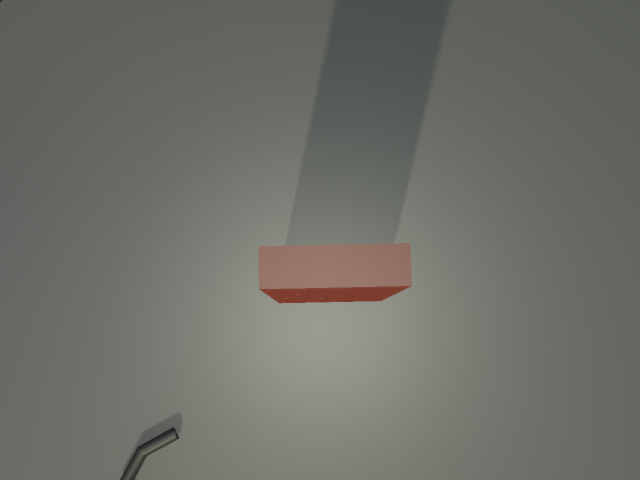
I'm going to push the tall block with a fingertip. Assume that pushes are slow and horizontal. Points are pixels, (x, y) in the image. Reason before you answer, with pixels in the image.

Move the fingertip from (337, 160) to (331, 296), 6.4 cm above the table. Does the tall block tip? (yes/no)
Center of mass: (331, 279)
The push is 6.4 cm up, and the edge of the base is 0.6 cm past the center of mass.
Tipping takes table friction over about 0.1, and most tables have more.
Answer: yes
